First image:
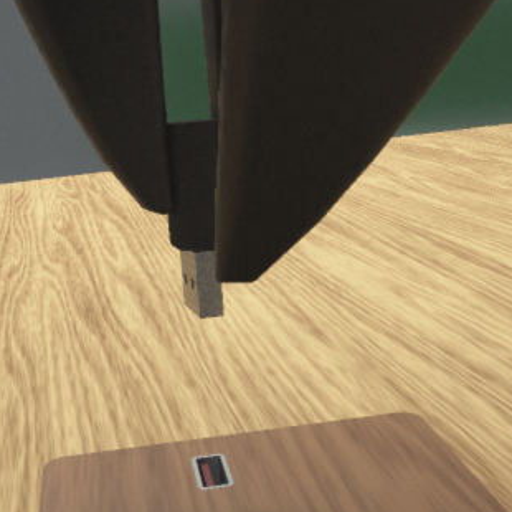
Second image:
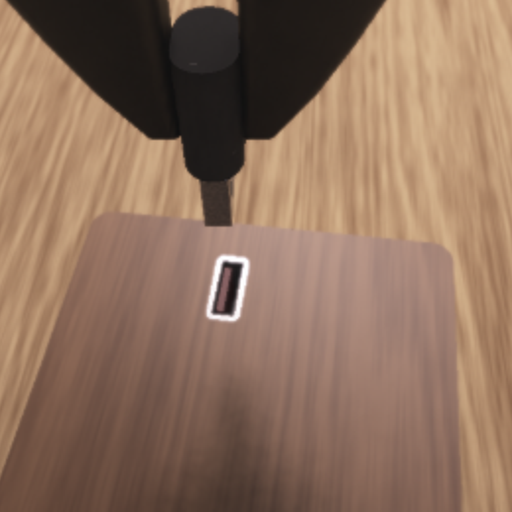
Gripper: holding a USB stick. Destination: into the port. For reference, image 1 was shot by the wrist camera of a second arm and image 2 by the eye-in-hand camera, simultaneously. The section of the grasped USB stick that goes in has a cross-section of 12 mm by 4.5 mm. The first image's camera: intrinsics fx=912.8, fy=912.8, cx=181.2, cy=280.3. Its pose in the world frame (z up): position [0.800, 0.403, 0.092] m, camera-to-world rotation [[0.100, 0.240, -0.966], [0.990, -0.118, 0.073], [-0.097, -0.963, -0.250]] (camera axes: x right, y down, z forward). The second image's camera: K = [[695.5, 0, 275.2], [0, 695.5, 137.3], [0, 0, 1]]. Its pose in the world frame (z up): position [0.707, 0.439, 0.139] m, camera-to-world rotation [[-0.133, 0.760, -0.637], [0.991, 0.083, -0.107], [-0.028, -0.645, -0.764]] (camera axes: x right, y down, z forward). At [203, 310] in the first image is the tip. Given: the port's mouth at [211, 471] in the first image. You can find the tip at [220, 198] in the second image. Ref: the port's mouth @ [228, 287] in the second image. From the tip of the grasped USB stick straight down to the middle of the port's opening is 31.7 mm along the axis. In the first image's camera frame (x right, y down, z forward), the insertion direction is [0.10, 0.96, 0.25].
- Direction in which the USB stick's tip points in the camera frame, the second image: [0.00, 0.69, 0.73]
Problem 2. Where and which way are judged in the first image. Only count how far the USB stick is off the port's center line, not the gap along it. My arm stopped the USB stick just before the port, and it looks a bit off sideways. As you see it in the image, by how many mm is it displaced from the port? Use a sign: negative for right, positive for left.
-1 mm
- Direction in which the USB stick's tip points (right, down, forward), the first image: [0.08, 0.98, 0.19]
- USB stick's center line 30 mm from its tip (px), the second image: [207, 60]
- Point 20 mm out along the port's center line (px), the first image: [202, 372]
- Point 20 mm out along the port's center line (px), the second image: [219, 234]
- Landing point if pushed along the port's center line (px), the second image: [234, 289]
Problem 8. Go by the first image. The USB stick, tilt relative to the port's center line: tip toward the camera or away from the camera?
Toward
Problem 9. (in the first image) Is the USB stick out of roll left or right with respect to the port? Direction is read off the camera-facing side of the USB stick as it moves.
Right
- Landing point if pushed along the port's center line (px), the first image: [218, 470]
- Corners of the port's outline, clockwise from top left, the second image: [221, 259], [244, 262], [234, 317], [210, 314]
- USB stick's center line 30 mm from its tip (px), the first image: [190, 143]
